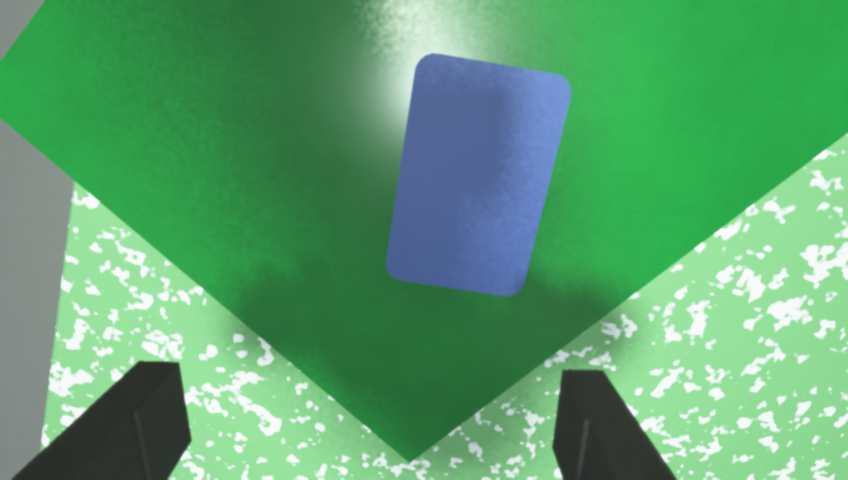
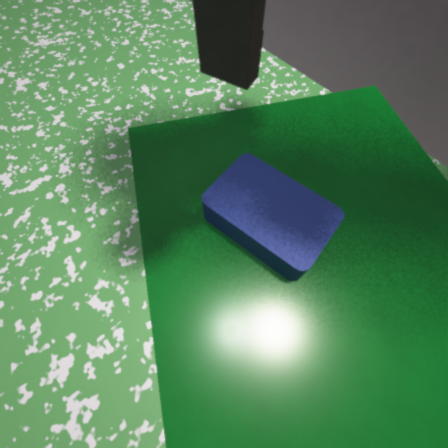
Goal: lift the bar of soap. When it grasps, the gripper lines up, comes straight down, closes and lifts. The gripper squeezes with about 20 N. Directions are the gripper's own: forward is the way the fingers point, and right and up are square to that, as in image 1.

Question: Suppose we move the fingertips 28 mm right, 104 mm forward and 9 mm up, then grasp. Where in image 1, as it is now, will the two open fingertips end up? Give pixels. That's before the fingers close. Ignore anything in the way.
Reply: (369, 221) and (563, 225)

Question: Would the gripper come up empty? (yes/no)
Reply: no

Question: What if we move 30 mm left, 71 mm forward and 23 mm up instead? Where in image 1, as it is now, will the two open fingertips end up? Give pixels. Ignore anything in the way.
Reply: (184, 207) and (421, 212)

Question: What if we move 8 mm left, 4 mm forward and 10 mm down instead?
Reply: (167, 425) and (513, 432)
